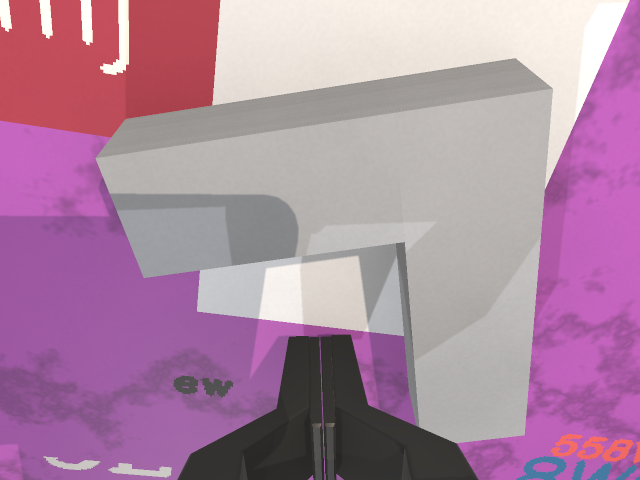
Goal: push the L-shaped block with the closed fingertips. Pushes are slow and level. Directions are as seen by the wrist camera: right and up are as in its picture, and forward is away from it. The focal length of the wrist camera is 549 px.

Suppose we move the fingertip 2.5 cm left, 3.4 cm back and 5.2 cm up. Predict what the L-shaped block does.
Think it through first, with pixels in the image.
The push goes from [321, 370] to [182, 124].
In the image, it goes mostly up.
The center of mass is at [394, 245].
The push's line passes left of the center of mass.
Pushing up, left of the center of mass, turns it clockwise.
Answer: It slides, and turns clockwise by about 30° (seen from above).

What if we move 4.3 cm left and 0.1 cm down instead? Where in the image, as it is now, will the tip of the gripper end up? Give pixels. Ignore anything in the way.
[141, 375]

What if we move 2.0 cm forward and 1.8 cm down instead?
[320, 417]
